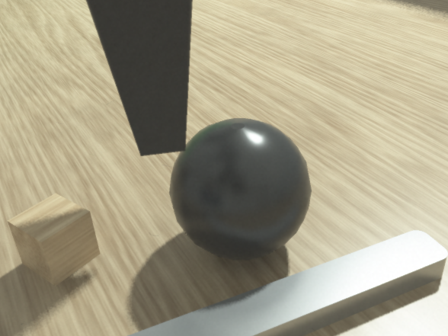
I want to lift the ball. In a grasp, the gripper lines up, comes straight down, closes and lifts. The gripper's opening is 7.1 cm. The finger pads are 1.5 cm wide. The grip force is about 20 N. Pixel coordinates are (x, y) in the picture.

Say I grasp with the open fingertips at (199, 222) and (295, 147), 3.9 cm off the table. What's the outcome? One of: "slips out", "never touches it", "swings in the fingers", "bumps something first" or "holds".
holds
